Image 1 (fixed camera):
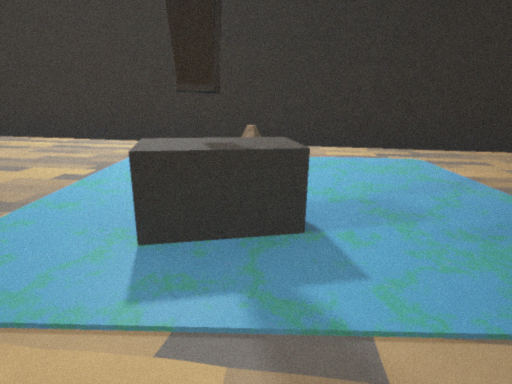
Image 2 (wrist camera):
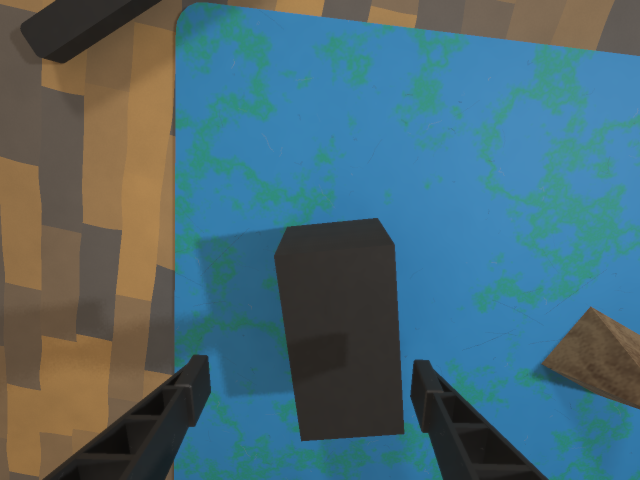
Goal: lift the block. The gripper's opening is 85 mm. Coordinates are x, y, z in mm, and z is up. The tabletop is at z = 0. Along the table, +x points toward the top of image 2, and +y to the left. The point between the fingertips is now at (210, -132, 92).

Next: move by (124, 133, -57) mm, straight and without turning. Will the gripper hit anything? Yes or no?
No
